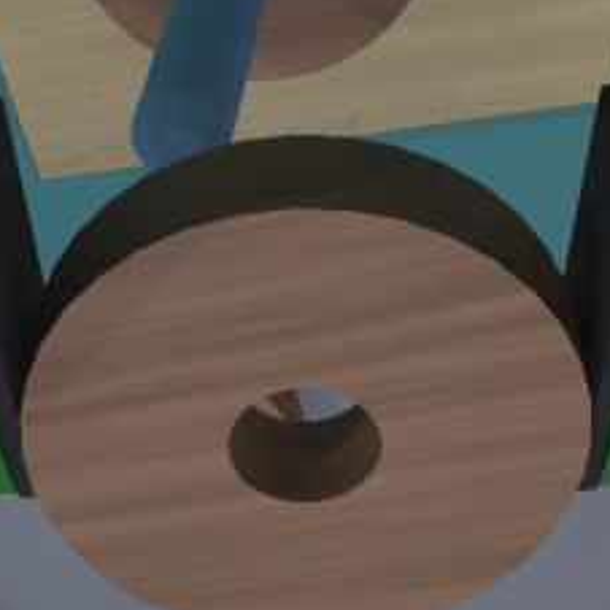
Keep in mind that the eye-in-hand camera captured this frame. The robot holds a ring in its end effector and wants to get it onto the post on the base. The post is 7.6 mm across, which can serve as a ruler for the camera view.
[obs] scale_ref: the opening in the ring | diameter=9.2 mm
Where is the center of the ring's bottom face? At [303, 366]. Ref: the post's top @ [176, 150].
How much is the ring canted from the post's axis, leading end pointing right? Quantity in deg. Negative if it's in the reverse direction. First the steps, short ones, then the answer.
Leading end at [303, 366]
10 mm back along its center line: [305, 472]
If it were straight, that would be at [286, 471]
The difference has a component of 18.6 px right
At about 16.84 px/mm, that's 18.6 / 16.84 = 1.1 mm
Its back end leans asin(1.1 / 10) = 6° that way, so its leading end points left
=> -6
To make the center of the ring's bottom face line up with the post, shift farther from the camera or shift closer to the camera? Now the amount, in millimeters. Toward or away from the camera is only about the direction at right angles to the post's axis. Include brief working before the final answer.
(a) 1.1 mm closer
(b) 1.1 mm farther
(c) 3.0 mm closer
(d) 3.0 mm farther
Leading end at [303, 366], post at [176, 150]
Gap along the axis ≈ 25.1 mm
Pushed straight on, it lands at [339, 152]
Its miss has a component of 35.4 px closer to the camera
Scale that way ≈ 11.63 px/mm
Offset = 35.4 / 11.63 = 3.0 mm
=> d
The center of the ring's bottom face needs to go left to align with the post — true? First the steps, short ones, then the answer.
Leading end at [303, 366], post at [176, 150]
Gap along the axis ≈ 25.1 mm
Pushed straight on, it lands at [339, 152]
Its miss has a component of 158.9 px right
Scale that way ≈ 13.6 px/mm
Offset = 158.9 / 13.6 = 11.7 mm
=> Yes
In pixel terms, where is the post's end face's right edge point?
[203, 156]
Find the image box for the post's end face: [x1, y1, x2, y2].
[150, 126, 203, 173]
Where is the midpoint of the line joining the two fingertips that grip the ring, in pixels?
[304, 401]
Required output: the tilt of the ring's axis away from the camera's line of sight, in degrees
39 deg
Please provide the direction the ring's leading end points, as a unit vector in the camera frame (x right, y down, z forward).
[0.02, -0.69, 0.72]
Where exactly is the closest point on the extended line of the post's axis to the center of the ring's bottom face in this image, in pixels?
[116, 361]
